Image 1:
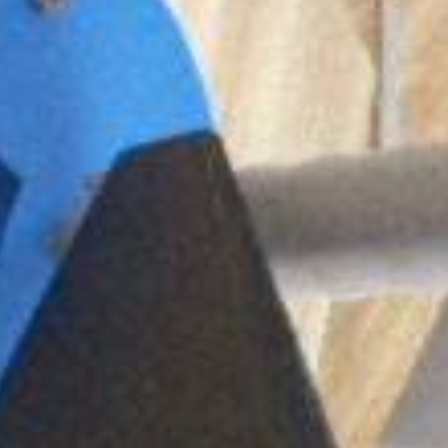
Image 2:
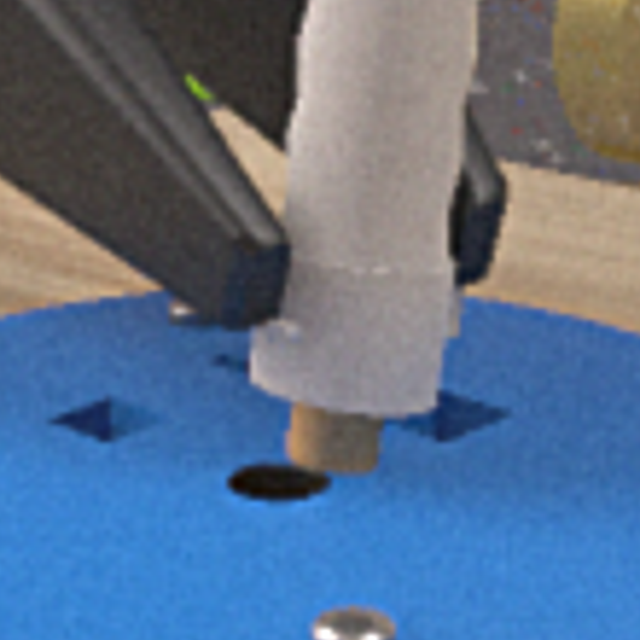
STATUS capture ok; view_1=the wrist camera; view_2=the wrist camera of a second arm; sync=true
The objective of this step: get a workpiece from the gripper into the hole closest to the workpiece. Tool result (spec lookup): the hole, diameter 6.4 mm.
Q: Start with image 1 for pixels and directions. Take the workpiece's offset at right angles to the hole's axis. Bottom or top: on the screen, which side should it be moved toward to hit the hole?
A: bottom

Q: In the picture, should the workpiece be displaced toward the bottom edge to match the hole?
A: Yes

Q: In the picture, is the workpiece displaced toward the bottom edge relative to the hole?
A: No

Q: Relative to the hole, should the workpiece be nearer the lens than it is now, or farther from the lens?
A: Farther

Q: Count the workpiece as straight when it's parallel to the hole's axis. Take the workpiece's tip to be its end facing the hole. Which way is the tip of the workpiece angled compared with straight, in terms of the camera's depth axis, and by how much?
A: Away from the camera, 9°

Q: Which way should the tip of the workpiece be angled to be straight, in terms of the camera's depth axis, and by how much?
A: Toward the camera, 9°

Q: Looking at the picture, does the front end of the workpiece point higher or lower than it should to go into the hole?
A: lower

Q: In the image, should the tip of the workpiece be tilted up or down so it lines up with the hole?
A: up

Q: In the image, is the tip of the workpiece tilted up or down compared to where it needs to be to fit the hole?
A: down
